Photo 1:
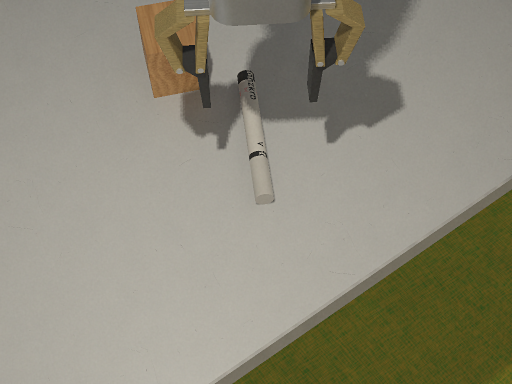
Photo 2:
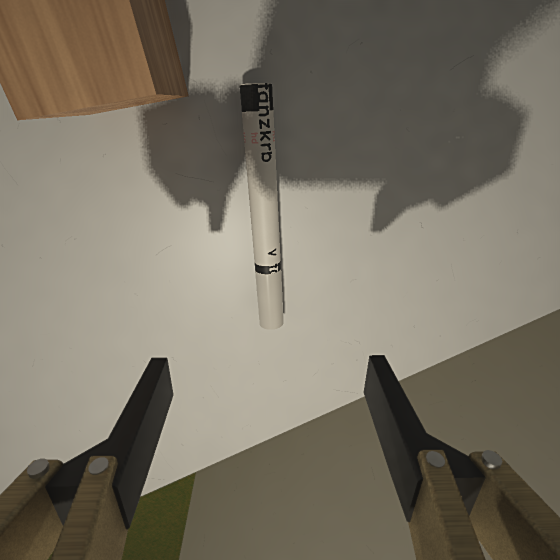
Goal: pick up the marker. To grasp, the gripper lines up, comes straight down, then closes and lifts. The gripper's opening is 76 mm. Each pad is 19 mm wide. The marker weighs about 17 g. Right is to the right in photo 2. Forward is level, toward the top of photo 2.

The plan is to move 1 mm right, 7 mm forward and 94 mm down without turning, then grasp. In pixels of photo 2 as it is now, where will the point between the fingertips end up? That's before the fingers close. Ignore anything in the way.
[270, 261]

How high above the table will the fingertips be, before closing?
6 mm

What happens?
It's held firmly, and lifts cleanly.

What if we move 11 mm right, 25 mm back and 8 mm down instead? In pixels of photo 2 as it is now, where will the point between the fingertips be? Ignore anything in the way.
[295, 405]

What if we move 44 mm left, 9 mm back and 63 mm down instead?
[190, 310]

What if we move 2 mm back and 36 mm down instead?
[269, 327]

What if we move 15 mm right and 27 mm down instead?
[300, 334]

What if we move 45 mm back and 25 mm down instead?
[270, 410]

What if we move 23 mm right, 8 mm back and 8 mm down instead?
[323, 376]

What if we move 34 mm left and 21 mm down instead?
[192, 344]

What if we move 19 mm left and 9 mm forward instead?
[217, 357]
